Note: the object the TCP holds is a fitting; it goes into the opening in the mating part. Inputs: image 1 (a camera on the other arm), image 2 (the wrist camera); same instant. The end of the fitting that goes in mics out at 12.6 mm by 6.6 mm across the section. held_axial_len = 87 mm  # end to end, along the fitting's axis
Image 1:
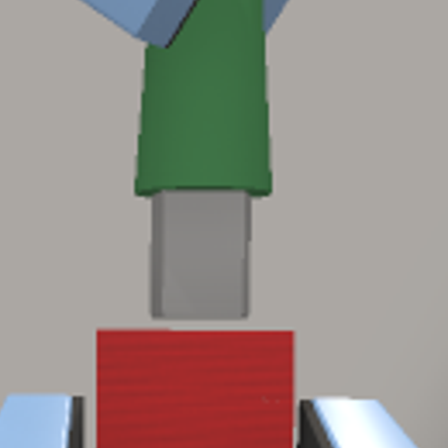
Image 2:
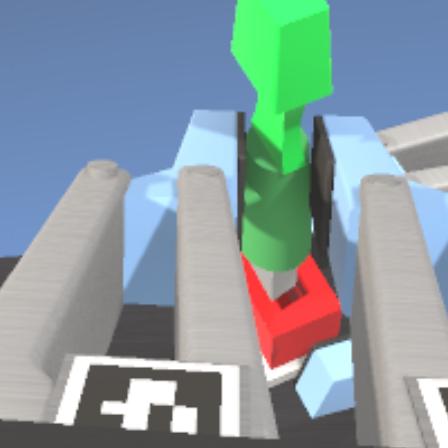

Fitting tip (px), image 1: (200, 317)
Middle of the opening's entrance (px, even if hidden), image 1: (191, 332)
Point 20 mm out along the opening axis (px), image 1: (194, 170)
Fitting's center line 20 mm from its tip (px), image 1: (203, 157)
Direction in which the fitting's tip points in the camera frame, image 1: [-0.01, 1.00, 0.02]
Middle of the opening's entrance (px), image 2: (282, 279)
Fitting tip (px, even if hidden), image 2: (272, 274)
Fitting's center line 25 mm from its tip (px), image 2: (274, 211)
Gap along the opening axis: 2 mm
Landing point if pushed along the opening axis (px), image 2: (271, 278)
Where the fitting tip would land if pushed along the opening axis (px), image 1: (200, 333)
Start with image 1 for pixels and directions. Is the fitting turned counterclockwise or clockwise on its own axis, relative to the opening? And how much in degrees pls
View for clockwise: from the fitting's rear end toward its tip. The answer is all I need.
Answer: 0 deg
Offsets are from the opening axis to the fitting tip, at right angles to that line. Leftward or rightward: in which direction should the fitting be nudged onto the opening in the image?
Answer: Leftward
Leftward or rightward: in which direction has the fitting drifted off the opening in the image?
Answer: Rightward
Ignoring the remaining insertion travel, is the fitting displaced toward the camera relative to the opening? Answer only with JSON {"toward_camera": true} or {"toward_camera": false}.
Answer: {"toward_camera": false}
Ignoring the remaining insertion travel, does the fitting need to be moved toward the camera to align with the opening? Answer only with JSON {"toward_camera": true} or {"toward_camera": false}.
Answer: {"toward_camera": true}
